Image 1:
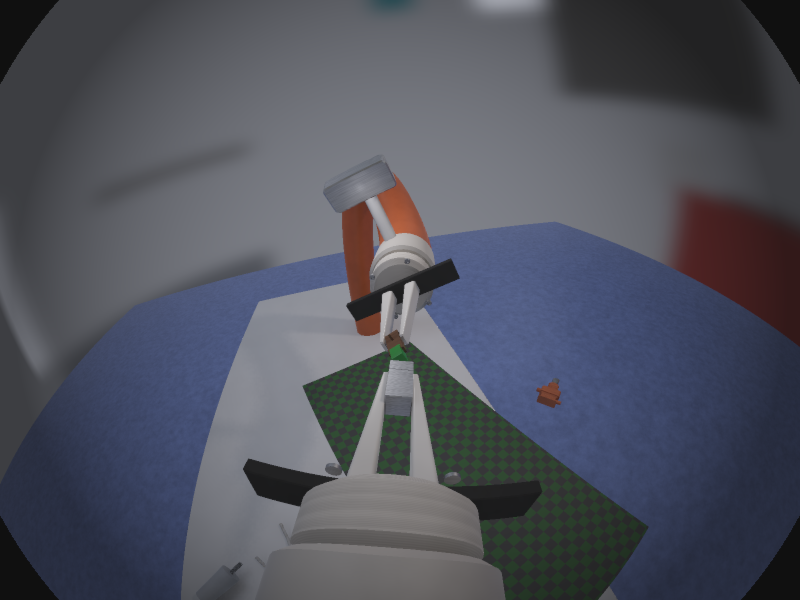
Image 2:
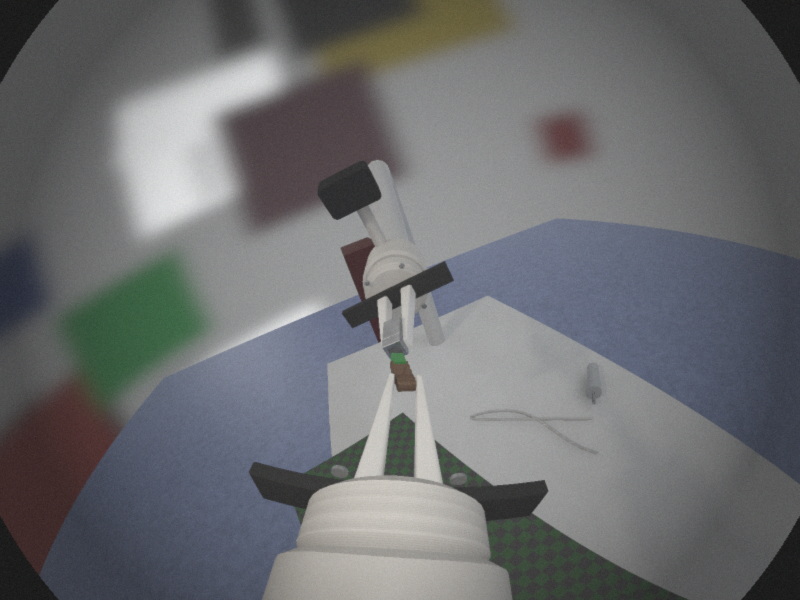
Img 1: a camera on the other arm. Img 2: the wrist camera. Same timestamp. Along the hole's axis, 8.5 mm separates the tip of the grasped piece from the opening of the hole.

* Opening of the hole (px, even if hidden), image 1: (401, 370)
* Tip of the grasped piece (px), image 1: (400, 360)
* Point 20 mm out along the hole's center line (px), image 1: (403, 351)
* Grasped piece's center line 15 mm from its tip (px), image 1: (396, 346)
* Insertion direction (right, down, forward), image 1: [-0.05, 0.36, -0.93]
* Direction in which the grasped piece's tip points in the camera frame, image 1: [0.17, 0.37, -0.91]
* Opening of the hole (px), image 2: (395, 351)
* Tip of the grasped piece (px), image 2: (396, 357)
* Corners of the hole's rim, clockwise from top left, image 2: (387, 349), (397, 344), (403, 353), (392, 357)
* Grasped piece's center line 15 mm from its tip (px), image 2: (401, 371)
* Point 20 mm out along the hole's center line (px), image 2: (395, 372)
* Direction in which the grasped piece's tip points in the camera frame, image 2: [-0.20, -0.35, 0.91]
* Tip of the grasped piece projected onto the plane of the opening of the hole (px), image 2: (396, 349)
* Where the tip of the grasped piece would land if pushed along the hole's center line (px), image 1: (399, 368)

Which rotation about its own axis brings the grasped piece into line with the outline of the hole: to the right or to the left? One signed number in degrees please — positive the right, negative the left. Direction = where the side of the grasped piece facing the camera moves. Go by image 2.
-35

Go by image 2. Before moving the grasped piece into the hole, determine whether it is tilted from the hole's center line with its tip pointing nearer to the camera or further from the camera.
Further

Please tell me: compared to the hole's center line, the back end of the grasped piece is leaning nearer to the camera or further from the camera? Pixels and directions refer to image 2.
Nearer

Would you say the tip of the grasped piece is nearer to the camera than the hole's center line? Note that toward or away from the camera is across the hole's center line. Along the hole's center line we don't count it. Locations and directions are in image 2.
Yes

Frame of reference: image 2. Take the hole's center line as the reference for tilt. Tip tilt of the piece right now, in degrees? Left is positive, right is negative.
+11°

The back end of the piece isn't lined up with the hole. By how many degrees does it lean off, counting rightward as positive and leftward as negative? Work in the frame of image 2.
+11°

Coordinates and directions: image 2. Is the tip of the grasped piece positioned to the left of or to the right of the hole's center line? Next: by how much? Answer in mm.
1 mm right

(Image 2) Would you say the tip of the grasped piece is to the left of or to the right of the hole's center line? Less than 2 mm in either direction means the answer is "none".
none
